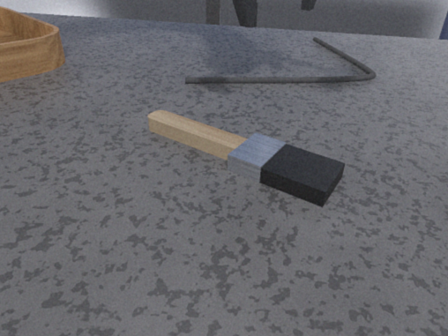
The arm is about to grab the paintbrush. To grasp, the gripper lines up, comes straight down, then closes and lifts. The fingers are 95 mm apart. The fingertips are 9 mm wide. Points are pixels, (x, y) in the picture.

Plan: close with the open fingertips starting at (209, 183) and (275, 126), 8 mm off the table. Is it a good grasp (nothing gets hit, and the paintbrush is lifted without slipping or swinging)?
Yes.
